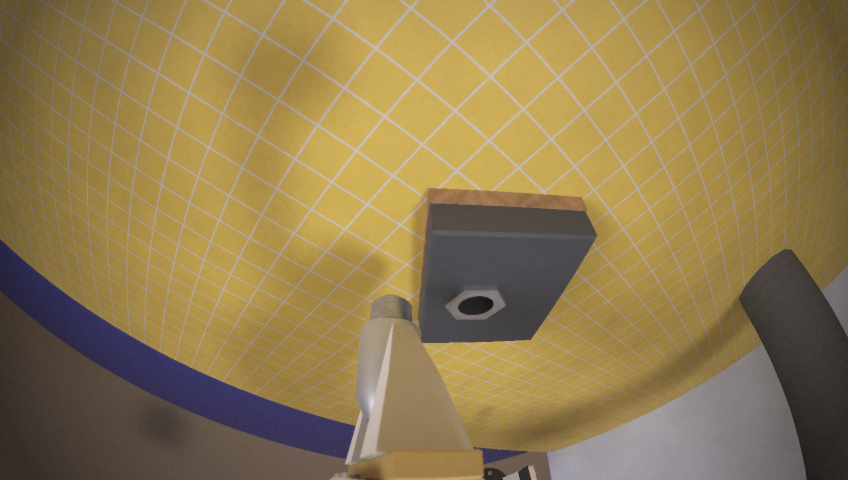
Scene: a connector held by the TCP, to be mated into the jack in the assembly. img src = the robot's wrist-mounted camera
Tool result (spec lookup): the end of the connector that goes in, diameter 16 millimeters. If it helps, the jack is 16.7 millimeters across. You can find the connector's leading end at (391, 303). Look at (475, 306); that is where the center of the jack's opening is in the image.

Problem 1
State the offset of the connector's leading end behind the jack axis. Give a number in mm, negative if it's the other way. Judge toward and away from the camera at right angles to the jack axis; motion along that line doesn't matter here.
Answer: -22.6

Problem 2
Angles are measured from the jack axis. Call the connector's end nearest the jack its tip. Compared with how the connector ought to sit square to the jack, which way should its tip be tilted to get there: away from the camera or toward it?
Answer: Toward it

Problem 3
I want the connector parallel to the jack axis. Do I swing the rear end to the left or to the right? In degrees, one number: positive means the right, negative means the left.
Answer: -1
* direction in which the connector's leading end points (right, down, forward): [-0.04, -0.68, 0.73]

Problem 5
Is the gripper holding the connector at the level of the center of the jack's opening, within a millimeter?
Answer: no
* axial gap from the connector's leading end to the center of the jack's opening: 10.2 mm
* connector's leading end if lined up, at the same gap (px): (478, 325)
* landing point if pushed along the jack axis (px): (392, 282)
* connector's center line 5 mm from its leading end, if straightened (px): (391, 314)
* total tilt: 4°
